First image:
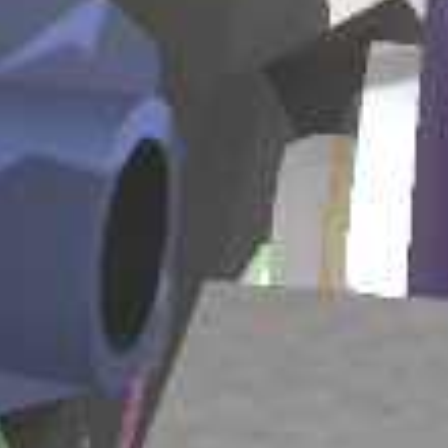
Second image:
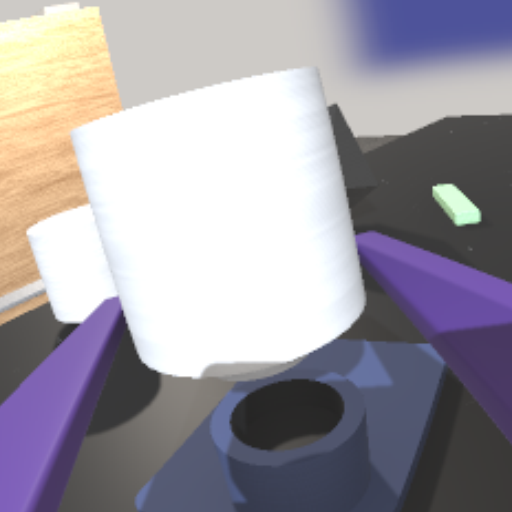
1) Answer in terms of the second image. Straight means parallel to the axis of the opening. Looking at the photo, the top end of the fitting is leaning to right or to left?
left
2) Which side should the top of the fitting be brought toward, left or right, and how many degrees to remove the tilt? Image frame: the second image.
Right, 2°
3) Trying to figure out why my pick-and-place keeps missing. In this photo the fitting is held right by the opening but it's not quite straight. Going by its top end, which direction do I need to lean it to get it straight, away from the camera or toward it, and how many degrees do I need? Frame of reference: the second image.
Toward the camera, 4°
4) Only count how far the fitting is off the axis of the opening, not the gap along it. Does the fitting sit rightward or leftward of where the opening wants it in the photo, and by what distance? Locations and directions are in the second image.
Leftward, 4.0 mm
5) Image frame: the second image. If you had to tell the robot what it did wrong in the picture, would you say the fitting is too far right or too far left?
I'd say it's too far left.
